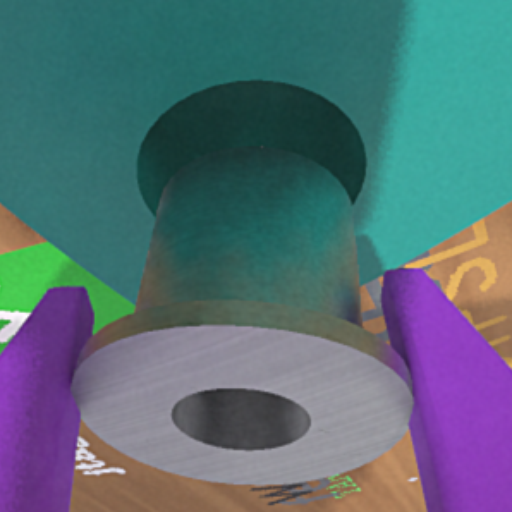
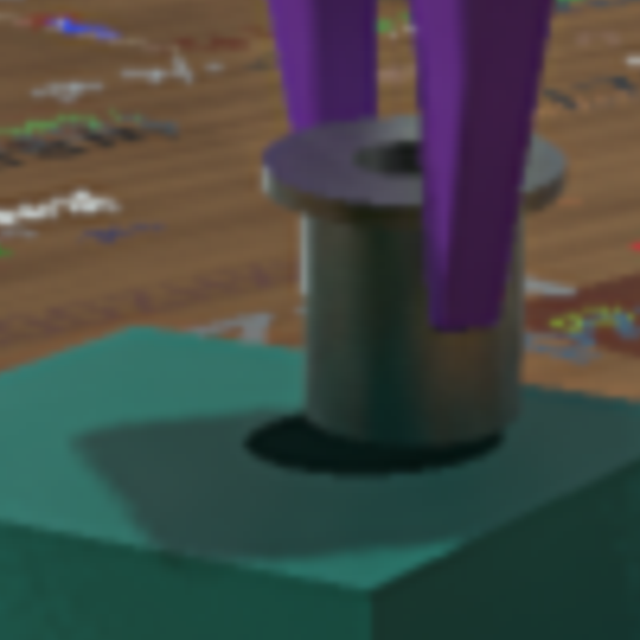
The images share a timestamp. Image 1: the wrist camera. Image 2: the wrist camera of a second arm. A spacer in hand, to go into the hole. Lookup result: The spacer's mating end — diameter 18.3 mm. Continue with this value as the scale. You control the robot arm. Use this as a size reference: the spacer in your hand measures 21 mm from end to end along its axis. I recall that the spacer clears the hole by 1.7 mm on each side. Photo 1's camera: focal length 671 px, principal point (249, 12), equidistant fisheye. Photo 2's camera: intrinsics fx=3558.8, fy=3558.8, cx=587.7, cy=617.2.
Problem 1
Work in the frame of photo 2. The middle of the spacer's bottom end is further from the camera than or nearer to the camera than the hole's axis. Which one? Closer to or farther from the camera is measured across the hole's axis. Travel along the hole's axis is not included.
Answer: Further
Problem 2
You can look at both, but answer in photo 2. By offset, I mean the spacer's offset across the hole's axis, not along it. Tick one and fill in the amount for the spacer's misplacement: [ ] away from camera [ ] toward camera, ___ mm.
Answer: Away from camera, 1.3 mm
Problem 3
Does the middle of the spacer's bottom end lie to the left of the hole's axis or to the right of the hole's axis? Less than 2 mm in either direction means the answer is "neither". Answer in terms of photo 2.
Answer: Right
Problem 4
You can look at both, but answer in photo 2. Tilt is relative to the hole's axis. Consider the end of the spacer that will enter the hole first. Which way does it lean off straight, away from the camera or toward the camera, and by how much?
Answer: Away from the camera, 5°
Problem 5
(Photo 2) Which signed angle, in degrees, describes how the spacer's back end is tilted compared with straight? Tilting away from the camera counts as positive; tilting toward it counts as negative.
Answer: -5°
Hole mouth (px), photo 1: (252, 176)
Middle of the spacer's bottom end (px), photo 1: (255, 221)
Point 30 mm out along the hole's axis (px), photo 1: (273, 478)
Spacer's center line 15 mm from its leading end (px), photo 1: (246, 352)
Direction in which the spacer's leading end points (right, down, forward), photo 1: [0.06, -0.45, 0.89]
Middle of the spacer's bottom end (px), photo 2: (413, 405)
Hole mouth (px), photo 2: (374, 438)
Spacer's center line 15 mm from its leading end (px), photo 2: (413, 234)
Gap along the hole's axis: 2.4 mm
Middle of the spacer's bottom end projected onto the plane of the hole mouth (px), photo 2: (413, 433)
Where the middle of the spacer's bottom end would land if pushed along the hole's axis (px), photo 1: (254, 204)
